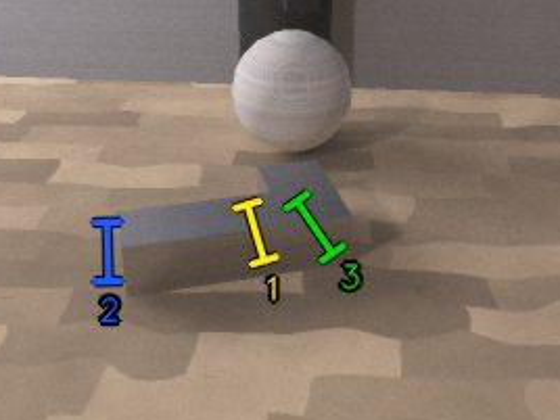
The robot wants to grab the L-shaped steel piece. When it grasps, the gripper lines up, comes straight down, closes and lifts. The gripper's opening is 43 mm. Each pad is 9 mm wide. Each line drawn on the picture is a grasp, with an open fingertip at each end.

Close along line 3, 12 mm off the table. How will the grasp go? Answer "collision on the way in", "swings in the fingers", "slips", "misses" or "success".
collision on the way in
